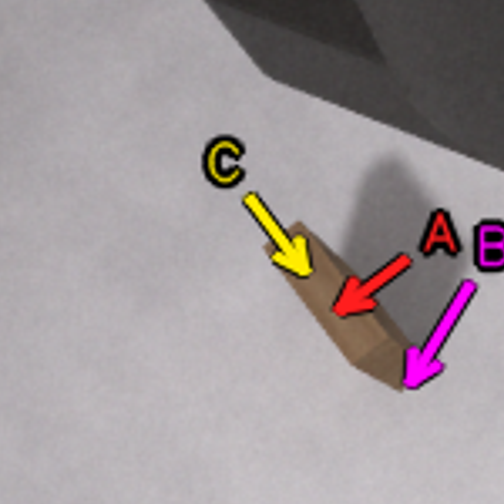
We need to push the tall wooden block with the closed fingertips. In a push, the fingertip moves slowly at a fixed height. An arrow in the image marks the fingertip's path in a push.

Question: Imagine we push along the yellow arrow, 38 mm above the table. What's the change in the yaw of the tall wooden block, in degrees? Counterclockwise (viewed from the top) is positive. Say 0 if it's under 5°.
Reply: 0
